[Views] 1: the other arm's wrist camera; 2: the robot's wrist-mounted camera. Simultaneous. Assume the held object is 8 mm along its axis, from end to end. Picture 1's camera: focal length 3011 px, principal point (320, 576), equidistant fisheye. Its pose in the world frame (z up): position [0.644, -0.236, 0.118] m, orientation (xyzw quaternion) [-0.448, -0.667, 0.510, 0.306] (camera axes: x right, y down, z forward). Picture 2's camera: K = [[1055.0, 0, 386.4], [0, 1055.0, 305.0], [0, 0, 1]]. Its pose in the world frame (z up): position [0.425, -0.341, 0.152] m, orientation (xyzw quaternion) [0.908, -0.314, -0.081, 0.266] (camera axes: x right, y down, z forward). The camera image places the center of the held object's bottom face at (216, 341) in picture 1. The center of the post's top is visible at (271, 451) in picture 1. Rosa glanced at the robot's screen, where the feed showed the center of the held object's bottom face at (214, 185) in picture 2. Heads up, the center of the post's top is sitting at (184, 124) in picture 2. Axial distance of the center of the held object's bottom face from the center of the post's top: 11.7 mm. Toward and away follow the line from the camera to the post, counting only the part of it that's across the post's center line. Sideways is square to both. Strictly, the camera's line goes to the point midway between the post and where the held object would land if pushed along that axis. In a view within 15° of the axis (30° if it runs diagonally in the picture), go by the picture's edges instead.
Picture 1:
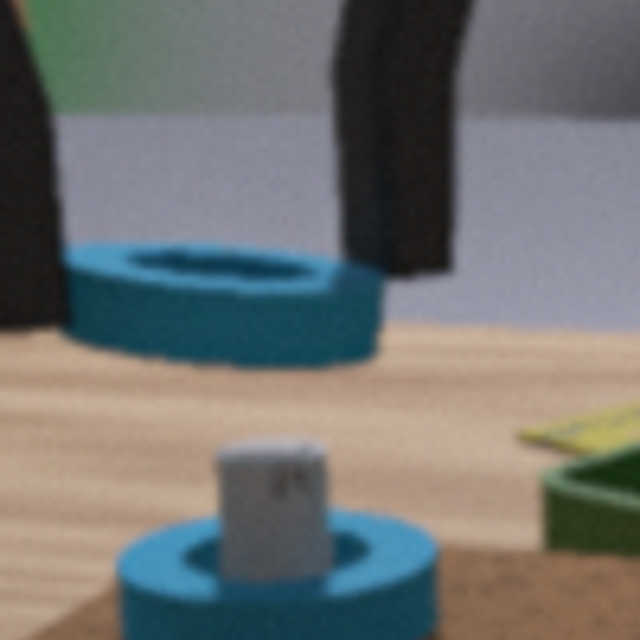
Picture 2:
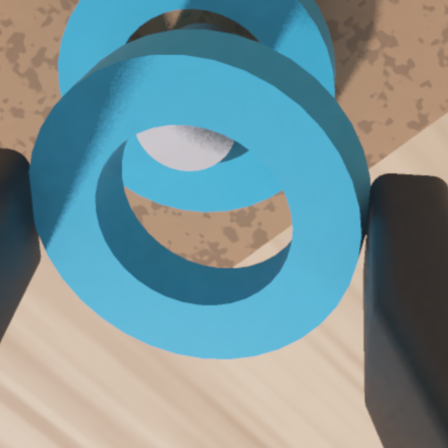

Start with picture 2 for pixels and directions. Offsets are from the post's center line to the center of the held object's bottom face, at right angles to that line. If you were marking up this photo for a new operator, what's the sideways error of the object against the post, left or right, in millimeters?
Right, 4.8 mm
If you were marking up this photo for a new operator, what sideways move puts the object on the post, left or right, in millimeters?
Left, 4.8 mm
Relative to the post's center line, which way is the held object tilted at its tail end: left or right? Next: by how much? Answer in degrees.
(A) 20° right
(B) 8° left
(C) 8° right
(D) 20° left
B
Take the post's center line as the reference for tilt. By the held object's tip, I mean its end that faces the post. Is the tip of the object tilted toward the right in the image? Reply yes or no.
yes
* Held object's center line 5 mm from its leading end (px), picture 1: (220, 291)
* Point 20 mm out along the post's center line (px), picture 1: (260, 256)
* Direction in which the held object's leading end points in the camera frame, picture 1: [-0.08, 0.97, 0.23]
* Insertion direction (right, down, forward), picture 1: [0.05, 0.96, 0.29]
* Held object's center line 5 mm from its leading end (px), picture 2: (200, 207)
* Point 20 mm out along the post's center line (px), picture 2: (155, 206)
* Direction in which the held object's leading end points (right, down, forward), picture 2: [0.12, -0.53, 0.84]
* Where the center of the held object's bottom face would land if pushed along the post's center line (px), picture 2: (226, 139)
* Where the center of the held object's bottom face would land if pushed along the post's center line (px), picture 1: (223, 455)
